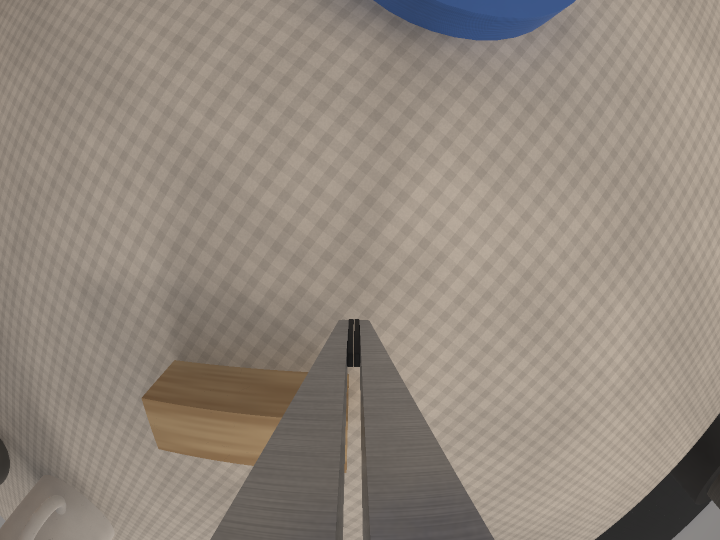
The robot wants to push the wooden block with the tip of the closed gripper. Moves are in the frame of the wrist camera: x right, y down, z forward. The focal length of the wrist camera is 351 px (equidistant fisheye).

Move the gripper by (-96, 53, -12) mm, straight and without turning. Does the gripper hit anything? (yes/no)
yes
